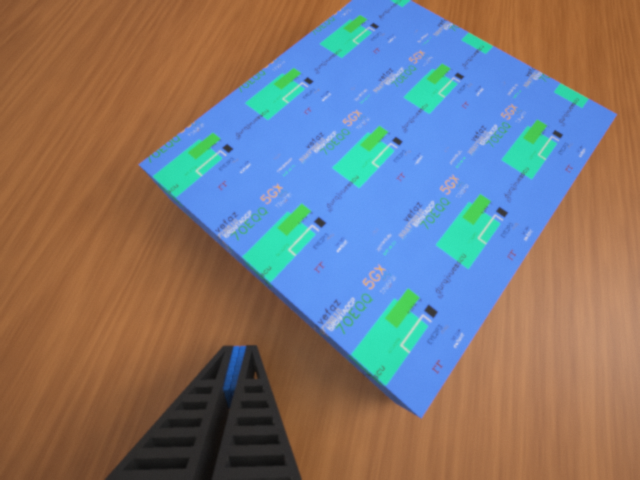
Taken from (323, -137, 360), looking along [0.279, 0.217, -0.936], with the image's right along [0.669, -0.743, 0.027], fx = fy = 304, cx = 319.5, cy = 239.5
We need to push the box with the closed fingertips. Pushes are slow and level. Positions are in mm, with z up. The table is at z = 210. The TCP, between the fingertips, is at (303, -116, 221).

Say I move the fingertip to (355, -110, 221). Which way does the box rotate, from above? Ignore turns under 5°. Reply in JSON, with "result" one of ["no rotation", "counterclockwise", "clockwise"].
{"result": "no rotation"}
